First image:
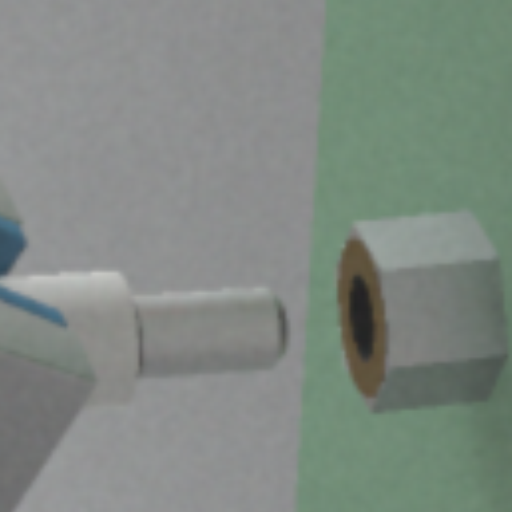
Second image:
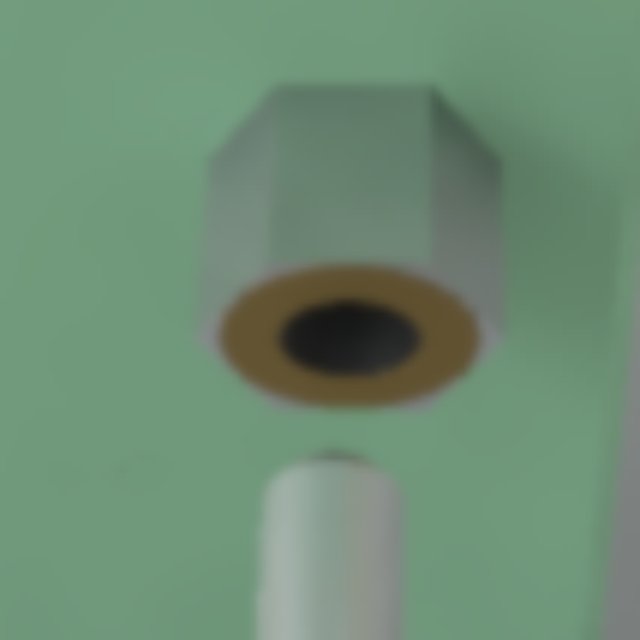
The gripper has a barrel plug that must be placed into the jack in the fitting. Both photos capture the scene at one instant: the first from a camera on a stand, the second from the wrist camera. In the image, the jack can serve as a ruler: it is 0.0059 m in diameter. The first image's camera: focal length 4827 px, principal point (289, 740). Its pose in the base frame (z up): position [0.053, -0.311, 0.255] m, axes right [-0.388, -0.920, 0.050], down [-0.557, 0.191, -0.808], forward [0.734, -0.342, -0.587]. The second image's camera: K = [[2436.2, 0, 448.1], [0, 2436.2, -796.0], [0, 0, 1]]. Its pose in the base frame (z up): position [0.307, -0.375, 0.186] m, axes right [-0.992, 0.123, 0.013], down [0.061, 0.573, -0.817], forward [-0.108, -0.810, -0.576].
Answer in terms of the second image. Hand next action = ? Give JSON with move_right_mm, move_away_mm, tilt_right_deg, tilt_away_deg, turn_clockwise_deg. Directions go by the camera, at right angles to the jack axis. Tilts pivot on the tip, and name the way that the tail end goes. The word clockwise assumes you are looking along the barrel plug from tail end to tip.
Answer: {"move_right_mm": 0.5, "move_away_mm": -0.4, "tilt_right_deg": -1, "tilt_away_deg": 3, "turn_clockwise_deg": 0}
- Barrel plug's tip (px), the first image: (279, 328)
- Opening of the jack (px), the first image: (362, 318)
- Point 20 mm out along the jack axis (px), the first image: (70, 349)
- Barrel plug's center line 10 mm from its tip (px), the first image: (134, 338)
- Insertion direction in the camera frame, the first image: [0.96, -0.12, 0.25]
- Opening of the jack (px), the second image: (349, 338)
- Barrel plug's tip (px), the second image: (333, 480)
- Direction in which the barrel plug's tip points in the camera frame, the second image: [-0.02, -0.53, 0.84]
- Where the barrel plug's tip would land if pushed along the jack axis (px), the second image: (338, 344)
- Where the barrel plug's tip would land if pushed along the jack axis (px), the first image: (359, 319)
